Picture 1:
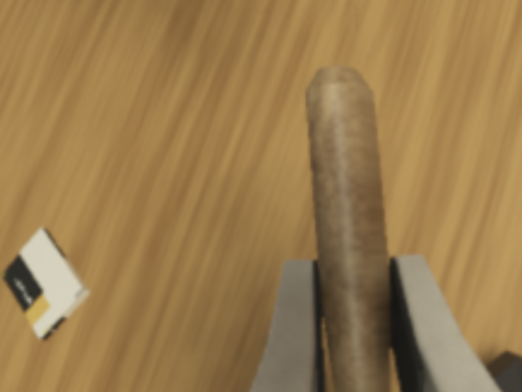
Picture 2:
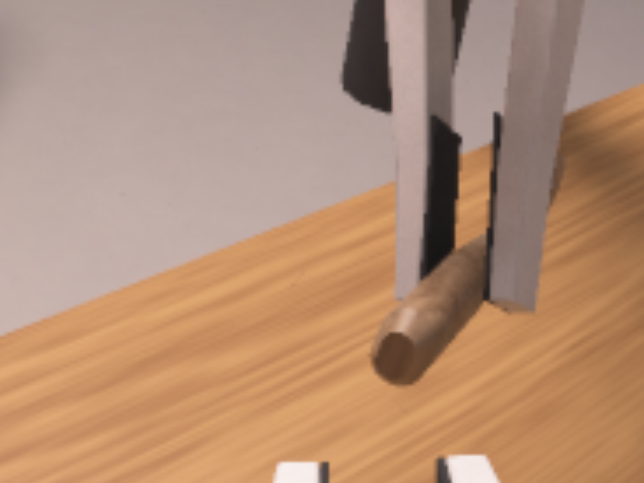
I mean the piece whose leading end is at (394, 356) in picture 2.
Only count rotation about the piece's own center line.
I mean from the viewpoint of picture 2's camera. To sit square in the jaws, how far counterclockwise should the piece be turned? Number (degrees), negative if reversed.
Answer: 29
